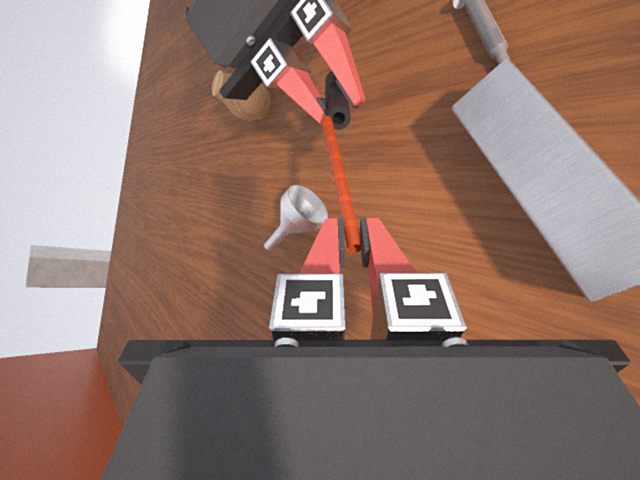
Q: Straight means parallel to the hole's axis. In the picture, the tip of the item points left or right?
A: left
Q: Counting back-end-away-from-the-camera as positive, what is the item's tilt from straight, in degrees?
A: 10 degrees
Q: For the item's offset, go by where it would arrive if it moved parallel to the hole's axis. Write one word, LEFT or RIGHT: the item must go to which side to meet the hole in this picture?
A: RIGHT
